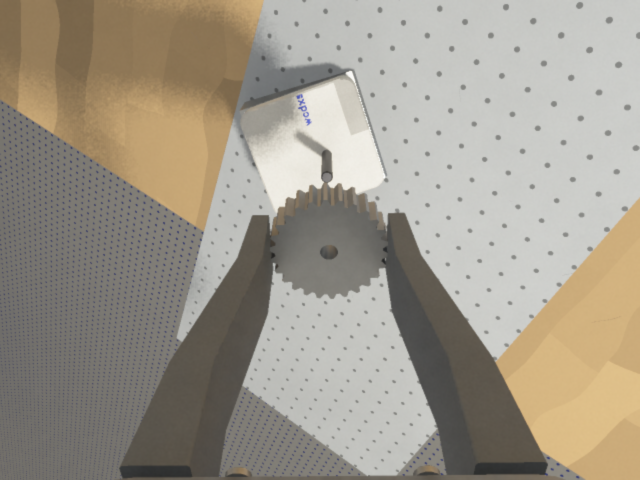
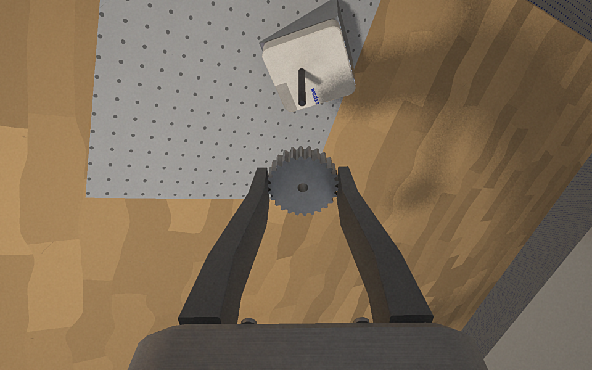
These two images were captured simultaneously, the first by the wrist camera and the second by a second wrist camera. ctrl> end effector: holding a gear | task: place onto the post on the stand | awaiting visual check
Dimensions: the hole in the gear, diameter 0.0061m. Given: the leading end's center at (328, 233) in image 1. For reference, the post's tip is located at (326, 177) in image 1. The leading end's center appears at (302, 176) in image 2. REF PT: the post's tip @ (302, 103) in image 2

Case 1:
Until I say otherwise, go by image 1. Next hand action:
Swing the gear's rear end 12° to the near side, pivoting on its leading end. Shift the gear 0.5 mm left. Then slide it straight on.
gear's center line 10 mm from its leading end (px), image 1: (328, 248)
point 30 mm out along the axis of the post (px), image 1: (327, 195)
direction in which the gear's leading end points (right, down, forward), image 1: [0.01, -0.55, 0.83]
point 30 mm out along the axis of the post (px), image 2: (302, 128)
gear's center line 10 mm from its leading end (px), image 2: (302, 185)
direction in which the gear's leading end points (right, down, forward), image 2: [0.01, -0.55, 0.83]
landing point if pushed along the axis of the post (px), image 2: (301, 103)
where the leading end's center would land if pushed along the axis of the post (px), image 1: (328, 177)
